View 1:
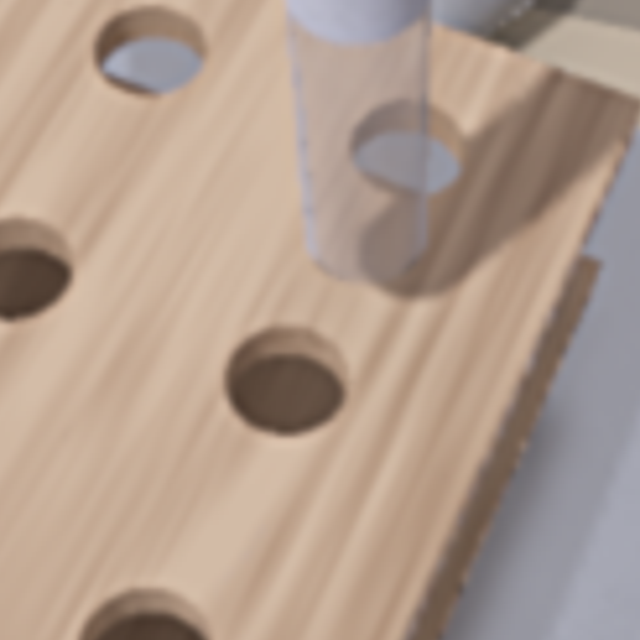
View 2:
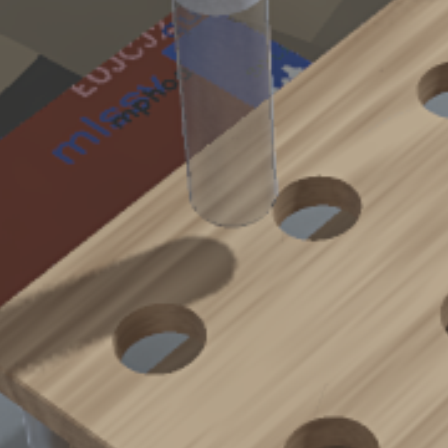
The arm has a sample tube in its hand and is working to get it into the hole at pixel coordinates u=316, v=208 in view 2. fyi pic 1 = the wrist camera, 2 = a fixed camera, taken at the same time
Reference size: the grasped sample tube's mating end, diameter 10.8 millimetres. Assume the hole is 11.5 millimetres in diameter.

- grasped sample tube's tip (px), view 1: (365, 237)
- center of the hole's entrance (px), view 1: (286, 379)
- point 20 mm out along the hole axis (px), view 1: (286, 265)
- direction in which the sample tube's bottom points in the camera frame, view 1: [0.03, 0.52, 0.86]
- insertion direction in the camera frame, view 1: [-0.02, 0.52, 0.85]
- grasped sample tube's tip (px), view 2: (233, 198)
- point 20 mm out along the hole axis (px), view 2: (305, 93)
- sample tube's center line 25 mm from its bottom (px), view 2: (223, 48)
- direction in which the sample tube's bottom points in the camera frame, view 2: [-0.02, 0.68, 0.73]
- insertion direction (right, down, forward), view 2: [0.03, 0.69, 0.72]
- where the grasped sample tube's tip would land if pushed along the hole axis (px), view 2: (240, 250)
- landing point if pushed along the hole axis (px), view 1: (362, 290)
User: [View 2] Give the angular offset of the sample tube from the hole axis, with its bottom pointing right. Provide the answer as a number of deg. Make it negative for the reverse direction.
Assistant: -3
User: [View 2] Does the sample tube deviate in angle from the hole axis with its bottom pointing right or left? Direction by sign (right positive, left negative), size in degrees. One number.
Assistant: -3
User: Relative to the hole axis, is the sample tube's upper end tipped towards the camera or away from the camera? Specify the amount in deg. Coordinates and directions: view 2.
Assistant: towards, 1°
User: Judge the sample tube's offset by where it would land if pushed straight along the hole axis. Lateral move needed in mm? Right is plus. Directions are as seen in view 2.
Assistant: 10 mm
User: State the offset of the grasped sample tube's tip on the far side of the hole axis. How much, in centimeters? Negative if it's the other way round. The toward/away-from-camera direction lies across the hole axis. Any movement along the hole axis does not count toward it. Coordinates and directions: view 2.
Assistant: -0.6
